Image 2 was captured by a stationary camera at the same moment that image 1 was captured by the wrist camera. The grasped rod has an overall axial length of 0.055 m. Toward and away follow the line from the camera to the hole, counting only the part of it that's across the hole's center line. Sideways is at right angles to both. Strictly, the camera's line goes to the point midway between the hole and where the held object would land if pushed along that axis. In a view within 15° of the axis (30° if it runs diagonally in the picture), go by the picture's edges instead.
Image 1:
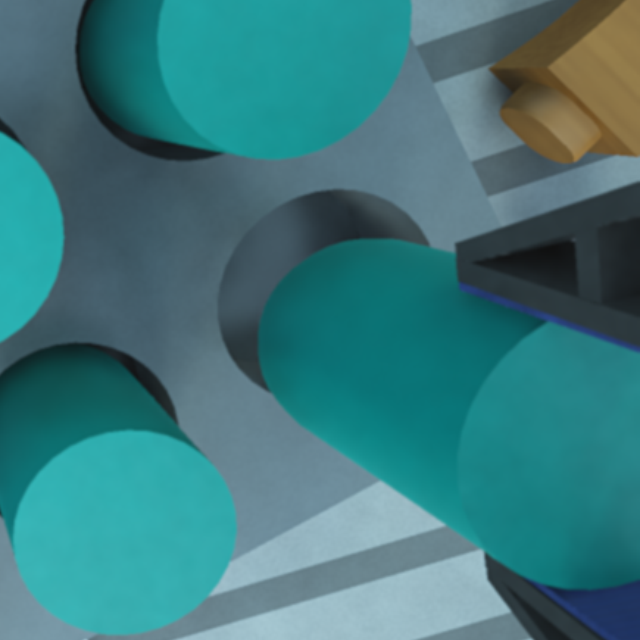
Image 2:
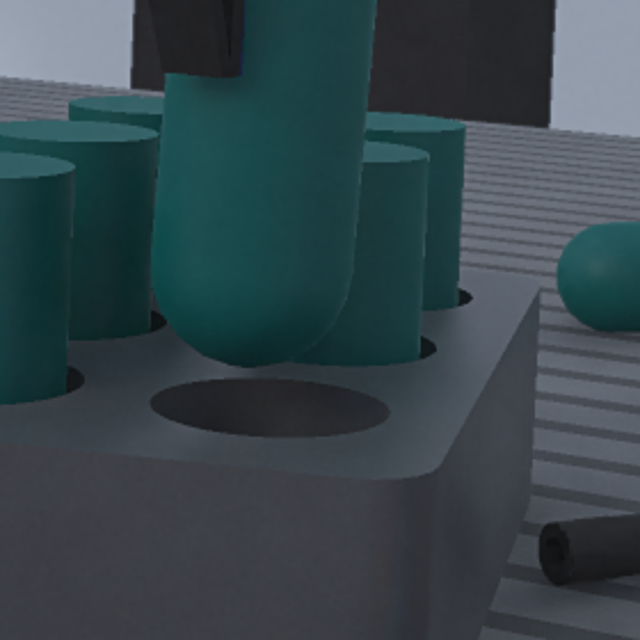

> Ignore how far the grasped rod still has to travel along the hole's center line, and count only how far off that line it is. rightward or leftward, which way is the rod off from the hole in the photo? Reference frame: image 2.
leftward

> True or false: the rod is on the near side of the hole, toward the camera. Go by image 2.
False

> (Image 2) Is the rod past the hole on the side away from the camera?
Yes

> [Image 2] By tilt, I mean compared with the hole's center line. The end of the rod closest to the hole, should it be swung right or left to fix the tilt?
It should be swung right.

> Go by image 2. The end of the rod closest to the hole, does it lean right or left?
It leans left.

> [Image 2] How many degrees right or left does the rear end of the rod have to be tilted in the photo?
2° left.
